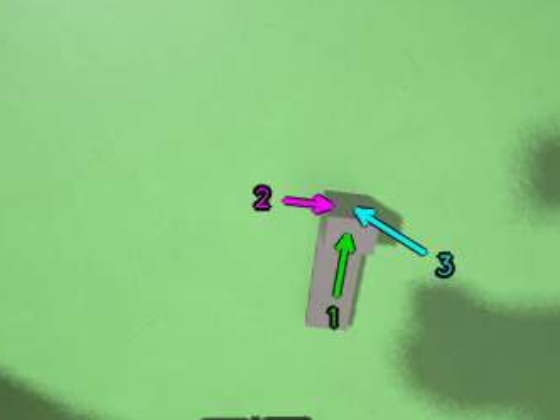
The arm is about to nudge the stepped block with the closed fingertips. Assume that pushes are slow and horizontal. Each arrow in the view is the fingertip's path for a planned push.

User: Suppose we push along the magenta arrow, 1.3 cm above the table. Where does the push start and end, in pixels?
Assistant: From [285, 200] to [329, 205]

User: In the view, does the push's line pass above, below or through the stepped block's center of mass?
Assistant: Above it

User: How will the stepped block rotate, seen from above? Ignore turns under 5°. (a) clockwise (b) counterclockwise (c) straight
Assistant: a
